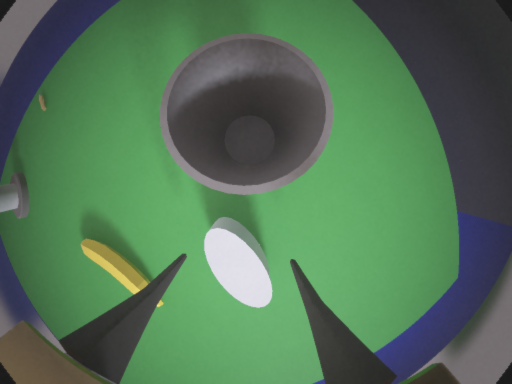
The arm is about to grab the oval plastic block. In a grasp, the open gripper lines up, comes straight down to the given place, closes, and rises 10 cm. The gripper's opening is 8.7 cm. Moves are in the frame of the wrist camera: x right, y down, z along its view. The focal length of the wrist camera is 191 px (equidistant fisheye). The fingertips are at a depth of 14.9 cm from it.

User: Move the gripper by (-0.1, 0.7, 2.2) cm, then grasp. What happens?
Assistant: It's held firmly, and lifts cleanly.

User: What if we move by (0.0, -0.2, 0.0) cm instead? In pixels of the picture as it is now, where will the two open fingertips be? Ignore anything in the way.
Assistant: (186, 253) and (290, 259)

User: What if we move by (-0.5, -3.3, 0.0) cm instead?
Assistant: (179, 216) and (285, 222)

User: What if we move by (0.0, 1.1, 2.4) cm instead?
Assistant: (196, 258) and (285, 263)

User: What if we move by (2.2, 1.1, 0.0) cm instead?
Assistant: (212, 270) and (314, 271)

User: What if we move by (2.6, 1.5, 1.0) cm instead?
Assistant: (218, 270) and (314, 271)

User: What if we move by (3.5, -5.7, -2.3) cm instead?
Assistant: (220, 186) and (344, 192)
